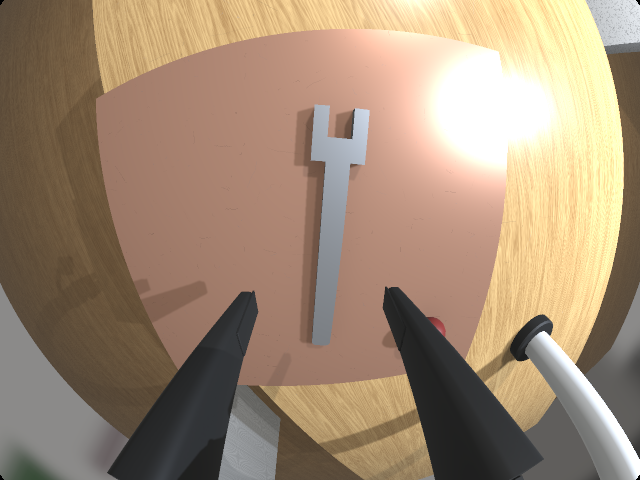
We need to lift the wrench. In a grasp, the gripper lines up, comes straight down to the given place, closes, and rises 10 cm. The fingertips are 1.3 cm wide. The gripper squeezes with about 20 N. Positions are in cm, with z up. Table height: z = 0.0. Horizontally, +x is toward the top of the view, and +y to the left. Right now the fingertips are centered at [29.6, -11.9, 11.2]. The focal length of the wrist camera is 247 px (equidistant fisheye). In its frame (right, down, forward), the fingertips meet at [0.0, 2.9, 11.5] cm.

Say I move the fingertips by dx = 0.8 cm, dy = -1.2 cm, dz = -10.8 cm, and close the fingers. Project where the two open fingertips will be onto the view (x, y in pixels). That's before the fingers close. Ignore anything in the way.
[296, 220] and [367, 218]

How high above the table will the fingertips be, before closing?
0.4 cm

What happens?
It's held firmly, and lifts cleanly.

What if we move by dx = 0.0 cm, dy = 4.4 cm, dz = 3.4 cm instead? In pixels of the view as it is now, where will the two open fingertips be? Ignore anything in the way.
[147, 337] and [285, 351]

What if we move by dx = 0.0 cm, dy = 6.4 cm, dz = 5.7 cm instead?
[91, 362] and [216, 396]
